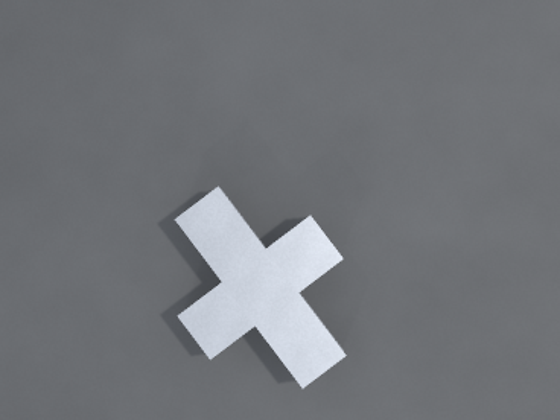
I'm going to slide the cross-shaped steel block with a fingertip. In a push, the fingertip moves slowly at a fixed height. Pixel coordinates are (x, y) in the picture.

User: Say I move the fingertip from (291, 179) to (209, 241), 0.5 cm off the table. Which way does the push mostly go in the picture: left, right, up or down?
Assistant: left

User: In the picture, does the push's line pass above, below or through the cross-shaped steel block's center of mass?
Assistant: Above it

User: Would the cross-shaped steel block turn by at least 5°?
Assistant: Yes.
